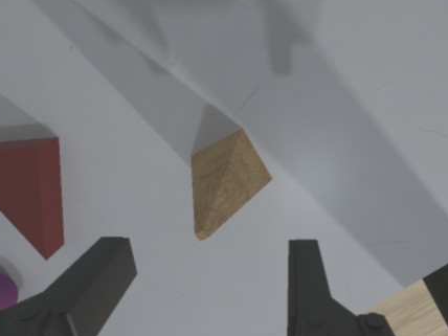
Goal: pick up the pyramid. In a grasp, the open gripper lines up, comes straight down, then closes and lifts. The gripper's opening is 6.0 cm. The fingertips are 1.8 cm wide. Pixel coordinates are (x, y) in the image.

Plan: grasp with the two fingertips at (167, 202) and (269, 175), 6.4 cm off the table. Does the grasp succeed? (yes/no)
yes
